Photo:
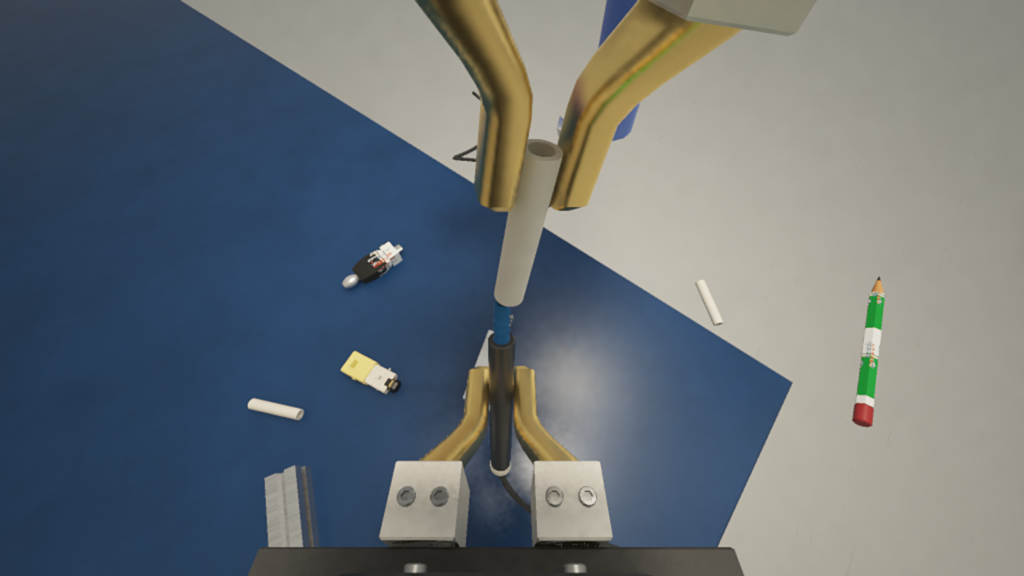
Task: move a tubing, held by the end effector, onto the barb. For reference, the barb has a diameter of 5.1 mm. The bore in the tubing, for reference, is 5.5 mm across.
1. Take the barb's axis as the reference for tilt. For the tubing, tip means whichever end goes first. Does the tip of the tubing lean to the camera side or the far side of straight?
It leans to the far side, by 14°.
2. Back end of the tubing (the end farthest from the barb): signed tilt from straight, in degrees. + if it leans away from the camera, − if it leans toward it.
-14°
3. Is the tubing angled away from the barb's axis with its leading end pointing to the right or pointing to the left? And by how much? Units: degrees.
7° left
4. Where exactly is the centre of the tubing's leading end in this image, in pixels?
(508, 295)
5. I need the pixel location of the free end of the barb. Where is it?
(501, 302)
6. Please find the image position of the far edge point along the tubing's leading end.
(509, 284)
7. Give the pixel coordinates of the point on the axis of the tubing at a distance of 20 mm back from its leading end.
(521, 240)
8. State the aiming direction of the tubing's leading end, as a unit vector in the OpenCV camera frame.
[-0.15, 0.65, 0.74]
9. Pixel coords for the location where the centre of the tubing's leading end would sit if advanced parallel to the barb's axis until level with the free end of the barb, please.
(508, 302)
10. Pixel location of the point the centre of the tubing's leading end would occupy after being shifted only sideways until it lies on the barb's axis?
(502, 296)
